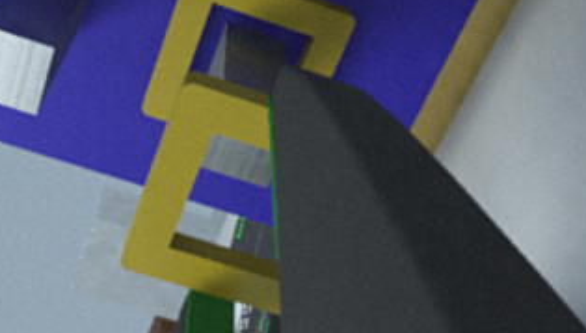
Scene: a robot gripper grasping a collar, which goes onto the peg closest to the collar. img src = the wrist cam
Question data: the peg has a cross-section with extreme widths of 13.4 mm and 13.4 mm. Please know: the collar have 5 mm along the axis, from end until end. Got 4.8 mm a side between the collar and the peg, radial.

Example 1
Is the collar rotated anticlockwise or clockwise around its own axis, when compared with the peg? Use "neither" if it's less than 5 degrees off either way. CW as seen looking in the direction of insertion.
neither

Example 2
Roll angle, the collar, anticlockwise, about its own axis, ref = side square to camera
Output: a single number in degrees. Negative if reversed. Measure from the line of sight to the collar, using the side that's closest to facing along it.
-22

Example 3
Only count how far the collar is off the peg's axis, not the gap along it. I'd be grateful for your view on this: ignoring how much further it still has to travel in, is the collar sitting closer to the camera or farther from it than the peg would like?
farther

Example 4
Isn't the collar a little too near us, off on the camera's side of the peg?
No

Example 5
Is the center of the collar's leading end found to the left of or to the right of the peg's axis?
Right

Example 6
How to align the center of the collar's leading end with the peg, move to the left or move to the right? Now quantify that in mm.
1.8 mm left
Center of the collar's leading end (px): [256, 196]
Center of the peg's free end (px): [245, 146]
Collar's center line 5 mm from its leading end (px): [257, 212]
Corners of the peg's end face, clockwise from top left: [222, 103], [294, 126], [267, 187], [198, 166]
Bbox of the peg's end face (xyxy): [198, 103, 294, 187]
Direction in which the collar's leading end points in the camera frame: [0.04, -0.48, 0.88]
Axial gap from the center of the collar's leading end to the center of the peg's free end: 11.5 mm
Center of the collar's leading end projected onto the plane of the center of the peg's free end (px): [255, 162]
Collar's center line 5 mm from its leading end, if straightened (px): [257, 212]
